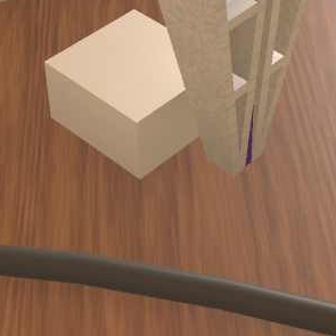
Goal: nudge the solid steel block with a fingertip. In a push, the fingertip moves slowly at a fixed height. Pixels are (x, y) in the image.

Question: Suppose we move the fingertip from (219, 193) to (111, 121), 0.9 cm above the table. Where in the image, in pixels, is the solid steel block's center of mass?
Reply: (136, 90)

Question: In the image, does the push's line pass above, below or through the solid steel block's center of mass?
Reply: Below it

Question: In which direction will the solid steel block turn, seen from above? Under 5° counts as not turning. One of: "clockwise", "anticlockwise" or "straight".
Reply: clockwise
